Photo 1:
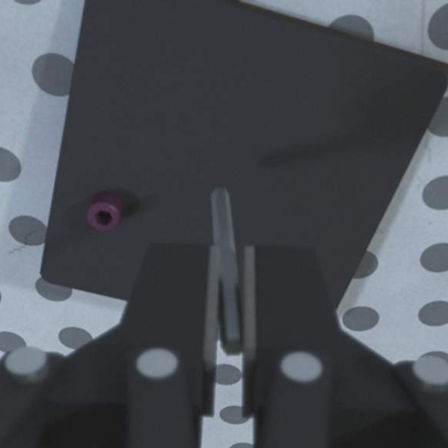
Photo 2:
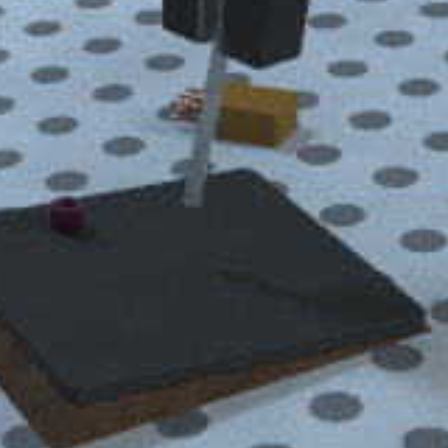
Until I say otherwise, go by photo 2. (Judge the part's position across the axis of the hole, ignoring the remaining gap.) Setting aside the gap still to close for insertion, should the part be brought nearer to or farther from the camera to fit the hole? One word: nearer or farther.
farther
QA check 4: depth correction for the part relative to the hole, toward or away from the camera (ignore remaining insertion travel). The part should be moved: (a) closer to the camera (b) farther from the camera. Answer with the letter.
b
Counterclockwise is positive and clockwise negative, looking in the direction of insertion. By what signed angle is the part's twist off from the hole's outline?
+15°
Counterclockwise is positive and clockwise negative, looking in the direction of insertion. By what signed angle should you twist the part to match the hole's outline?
-15°
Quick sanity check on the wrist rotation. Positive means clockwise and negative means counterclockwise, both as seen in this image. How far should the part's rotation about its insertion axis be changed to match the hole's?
15°
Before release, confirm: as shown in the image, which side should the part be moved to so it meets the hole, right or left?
Left
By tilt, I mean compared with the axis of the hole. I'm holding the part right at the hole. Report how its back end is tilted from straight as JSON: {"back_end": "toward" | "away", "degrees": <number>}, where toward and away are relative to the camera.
{"back_end": "away", "degrees": 2}
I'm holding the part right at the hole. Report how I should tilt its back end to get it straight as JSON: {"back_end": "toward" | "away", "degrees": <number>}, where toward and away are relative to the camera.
{"back_end": "toward", "degrees": 2}
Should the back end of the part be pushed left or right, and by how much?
Left, 7°
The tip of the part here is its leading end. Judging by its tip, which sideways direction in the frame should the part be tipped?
Right
